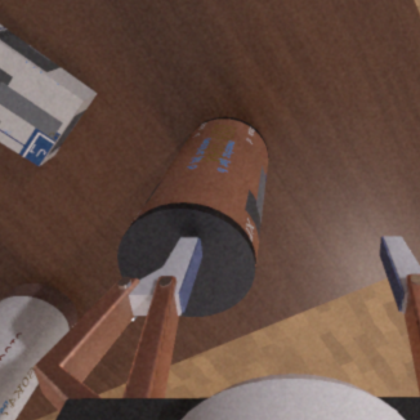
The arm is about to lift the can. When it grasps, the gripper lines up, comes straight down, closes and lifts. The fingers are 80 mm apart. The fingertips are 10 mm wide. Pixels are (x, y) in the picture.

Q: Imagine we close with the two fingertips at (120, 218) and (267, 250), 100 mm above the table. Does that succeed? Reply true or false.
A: true
